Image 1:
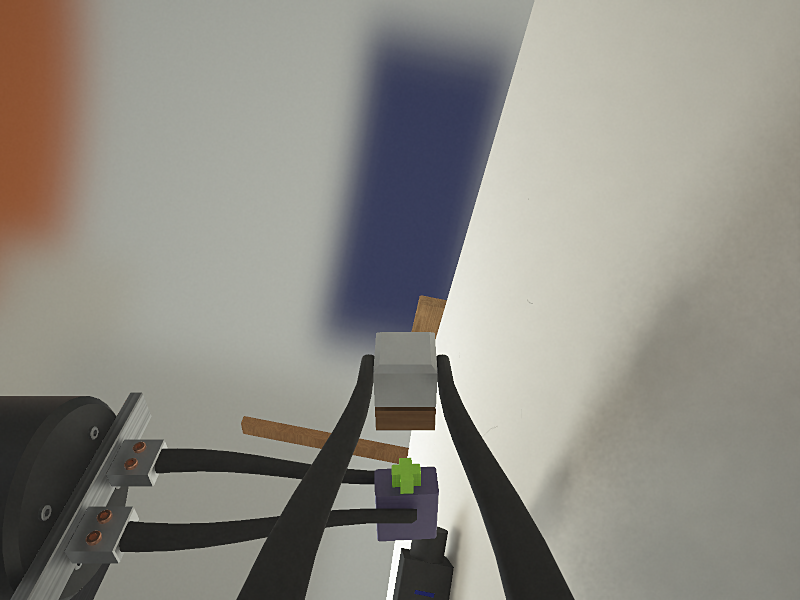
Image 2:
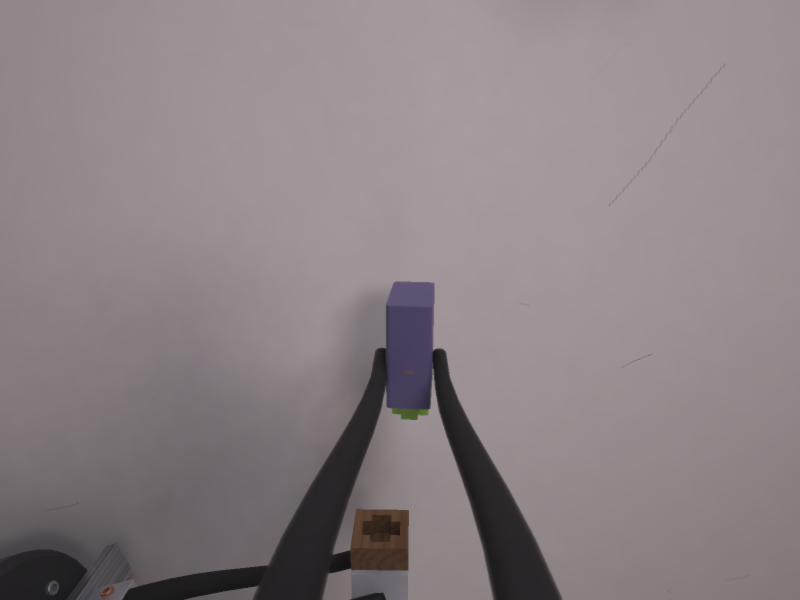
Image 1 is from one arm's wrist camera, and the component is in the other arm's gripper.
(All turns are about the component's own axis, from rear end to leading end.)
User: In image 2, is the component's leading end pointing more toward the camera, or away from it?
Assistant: away
